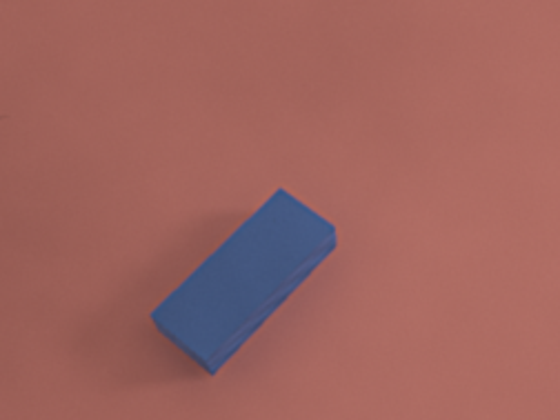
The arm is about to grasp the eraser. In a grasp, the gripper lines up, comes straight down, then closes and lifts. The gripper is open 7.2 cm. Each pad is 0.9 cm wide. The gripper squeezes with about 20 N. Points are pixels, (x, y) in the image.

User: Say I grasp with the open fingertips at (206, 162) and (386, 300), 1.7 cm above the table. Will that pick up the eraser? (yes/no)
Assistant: no
